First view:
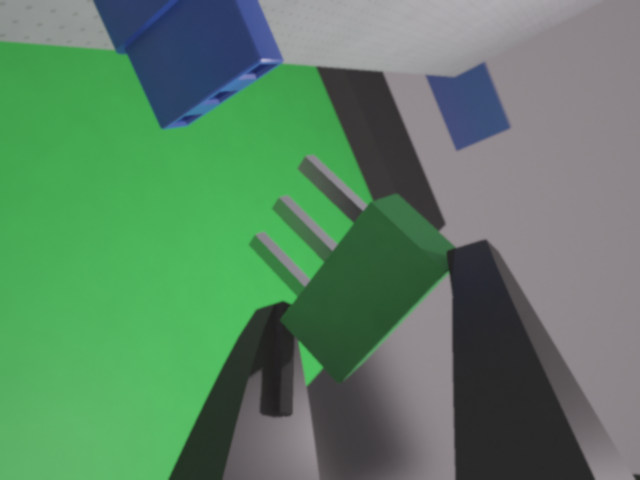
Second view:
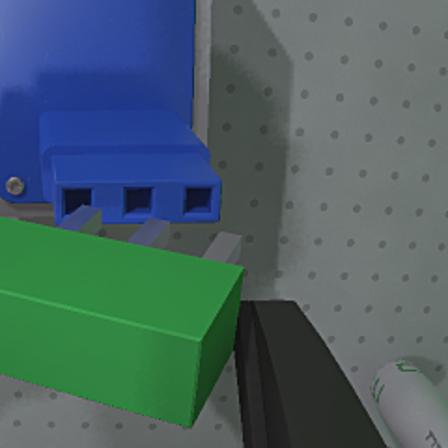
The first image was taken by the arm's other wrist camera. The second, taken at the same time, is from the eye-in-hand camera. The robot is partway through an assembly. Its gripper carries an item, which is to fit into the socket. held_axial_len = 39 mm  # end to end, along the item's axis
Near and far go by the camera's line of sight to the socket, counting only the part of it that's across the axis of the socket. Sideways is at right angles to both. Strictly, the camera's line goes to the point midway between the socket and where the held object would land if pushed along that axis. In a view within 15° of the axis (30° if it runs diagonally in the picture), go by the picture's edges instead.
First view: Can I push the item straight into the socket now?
No. Swing the item's tail end 19 deg to the left and 21 deg further from the camera, pivoting on its leading end. Move the item 2.8 mm to the left and 3.0 mm nearer to the camera. Then guide it straight in.
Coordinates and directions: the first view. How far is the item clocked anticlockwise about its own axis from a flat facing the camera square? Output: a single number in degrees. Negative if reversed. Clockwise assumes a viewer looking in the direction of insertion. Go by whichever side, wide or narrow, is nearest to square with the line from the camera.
31
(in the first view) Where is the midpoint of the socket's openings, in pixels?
(219, 97)
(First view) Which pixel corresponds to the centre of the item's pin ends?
(279, 201)
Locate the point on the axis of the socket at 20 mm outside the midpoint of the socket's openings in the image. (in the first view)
(256, 180)
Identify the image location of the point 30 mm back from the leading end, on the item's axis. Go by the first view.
(370, 293)
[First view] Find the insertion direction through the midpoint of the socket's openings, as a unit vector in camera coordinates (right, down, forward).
[-0.40, -0.91, -0.08]
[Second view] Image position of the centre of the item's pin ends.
(159, 229)
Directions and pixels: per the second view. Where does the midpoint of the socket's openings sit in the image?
(139, 202)
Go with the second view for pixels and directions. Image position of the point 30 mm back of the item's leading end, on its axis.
(83, 316)
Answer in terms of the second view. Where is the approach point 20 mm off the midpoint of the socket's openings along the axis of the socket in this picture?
(155, 239)
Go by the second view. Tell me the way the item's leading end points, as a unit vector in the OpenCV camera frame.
[0.48, -0.39, 0.79]
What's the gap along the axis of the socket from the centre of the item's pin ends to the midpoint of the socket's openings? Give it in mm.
26.4 mm
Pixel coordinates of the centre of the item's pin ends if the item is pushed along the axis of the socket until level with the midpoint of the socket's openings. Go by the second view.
(137, 182)
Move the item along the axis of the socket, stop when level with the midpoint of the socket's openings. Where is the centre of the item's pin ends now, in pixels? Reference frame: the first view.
(232, 95)
